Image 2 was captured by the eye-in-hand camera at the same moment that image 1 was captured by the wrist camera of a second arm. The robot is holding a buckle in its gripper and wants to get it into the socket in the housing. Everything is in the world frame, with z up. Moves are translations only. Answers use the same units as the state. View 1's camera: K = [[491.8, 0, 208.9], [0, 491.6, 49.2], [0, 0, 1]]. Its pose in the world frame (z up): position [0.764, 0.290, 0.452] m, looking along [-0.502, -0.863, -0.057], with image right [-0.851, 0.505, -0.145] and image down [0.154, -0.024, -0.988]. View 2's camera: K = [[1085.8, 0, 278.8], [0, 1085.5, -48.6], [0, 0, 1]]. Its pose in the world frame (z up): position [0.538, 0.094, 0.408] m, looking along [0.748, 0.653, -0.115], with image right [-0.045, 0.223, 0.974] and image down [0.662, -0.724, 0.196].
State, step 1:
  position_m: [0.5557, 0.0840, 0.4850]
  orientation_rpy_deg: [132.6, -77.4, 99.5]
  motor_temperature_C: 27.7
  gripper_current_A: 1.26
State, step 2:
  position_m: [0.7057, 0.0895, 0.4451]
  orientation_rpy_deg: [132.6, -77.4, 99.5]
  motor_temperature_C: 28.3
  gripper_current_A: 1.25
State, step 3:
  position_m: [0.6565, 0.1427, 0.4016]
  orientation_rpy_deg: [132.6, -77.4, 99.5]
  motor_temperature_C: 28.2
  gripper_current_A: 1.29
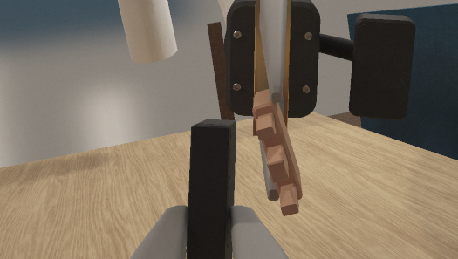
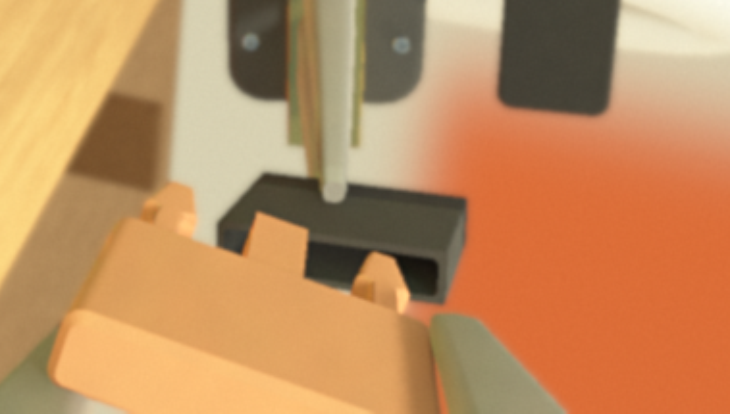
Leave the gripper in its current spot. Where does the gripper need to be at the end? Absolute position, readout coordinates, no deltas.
[0.6565, 0.1427, 0.4016]
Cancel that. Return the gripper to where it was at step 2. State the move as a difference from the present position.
[0.0492, -0.0532, 0.0435]
